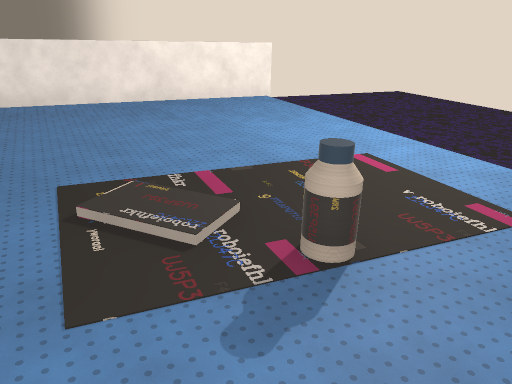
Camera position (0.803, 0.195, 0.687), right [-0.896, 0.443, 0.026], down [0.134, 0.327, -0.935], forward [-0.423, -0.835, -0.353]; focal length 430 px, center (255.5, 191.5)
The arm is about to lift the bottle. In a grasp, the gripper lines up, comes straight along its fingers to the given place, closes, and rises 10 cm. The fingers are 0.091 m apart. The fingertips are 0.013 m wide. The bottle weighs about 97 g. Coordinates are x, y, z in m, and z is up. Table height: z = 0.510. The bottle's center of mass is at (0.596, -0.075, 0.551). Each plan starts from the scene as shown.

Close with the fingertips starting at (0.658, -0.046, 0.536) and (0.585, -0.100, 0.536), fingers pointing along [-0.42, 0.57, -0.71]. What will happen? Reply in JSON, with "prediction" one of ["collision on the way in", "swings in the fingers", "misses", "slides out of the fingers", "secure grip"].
{"prediction": "slides out of the fingers"}

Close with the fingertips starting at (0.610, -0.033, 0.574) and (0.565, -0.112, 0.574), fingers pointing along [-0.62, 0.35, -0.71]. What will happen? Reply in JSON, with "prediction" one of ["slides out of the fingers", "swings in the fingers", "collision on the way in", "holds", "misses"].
{"prediction": "holds"}
